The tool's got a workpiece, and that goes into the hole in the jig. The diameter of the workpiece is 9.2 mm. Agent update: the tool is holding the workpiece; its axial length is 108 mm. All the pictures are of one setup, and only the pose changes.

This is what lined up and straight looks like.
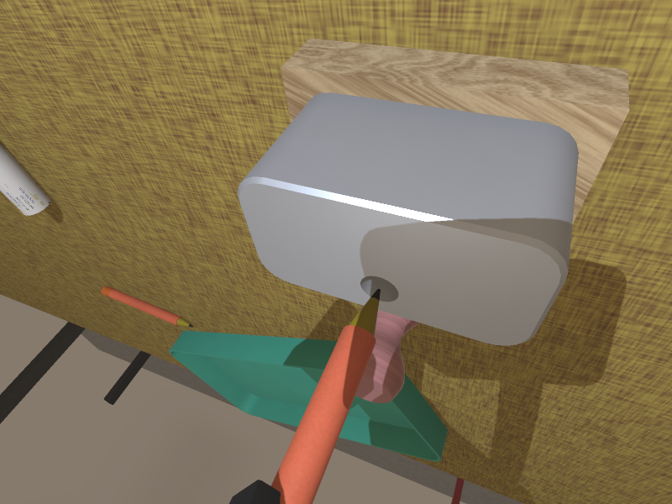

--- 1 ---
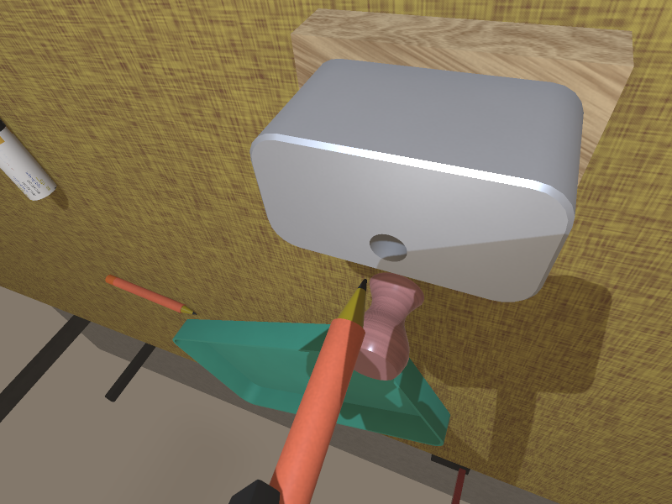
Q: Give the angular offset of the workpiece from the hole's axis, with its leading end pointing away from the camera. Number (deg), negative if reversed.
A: -1.9
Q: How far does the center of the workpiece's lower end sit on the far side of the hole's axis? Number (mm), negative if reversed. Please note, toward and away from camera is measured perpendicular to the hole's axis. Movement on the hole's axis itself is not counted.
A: +2.9
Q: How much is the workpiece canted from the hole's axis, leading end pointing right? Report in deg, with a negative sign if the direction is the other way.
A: -4.3
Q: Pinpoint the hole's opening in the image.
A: [388, 248]
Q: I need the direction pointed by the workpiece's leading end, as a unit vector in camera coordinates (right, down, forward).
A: [0.32, -0.77, 0.56]
